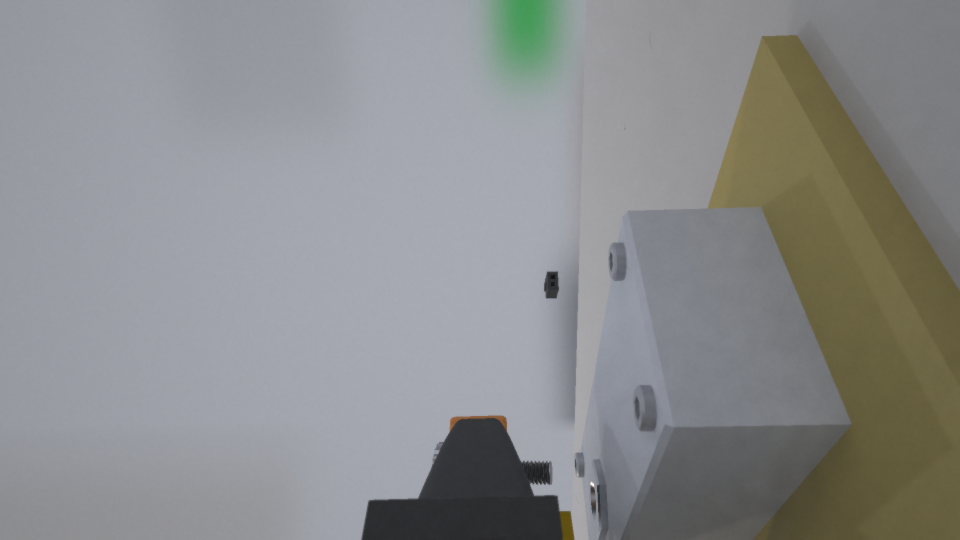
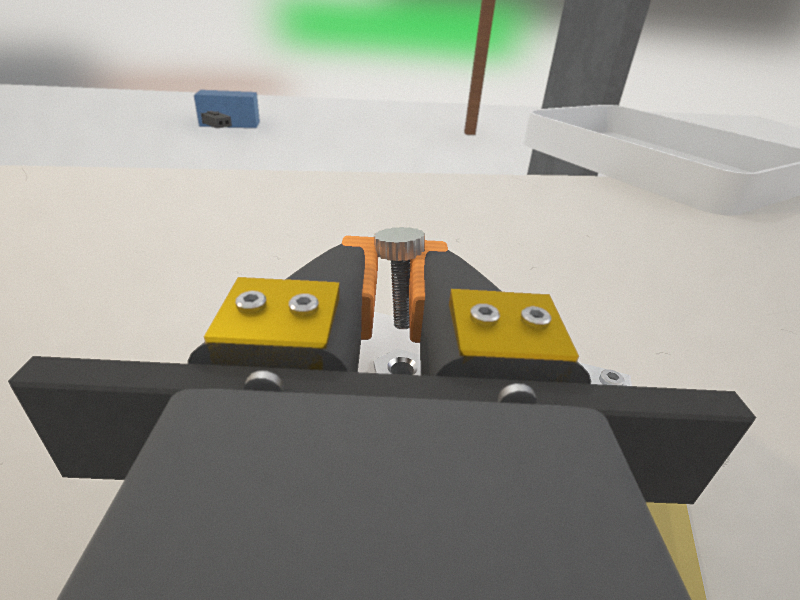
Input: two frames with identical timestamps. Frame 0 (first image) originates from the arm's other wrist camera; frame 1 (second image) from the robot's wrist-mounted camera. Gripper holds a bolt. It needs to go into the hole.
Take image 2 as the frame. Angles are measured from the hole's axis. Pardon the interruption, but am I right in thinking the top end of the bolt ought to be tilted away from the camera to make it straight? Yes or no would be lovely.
No

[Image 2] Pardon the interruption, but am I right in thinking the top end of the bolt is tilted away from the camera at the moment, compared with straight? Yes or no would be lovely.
Yes

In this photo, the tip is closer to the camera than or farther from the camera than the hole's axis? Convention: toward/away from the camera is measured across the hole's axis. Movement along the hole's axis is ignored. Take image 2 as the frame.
farther

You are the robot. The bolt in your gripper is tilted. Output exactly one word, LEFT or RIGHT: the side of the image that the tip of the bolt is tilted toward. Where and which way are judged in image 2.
RIGHT

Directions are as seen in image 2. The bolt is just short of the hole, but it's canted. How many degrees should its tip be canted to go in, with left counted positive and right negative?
+6°

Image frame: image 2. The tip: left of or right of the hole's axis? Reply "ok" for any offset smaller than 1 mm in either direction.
ok
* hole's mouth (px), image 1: (593, 500)
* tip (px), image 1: (551, 472)
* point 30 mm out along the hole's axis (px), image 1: (441, 502)
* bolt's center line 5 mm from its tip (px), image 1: (527, 472)
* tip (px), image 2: (403, 325)
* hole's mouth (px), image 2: (402, 366)
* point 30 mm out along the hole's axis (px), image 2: (411, 262)
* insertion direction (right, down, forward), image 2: [-0.06, 0.83, 0.55]
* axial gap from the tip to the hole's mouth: 7.6 mm
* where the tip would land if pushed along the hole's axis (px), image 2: (401, 348)
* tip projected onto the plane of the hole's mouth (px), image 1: (588, 472)
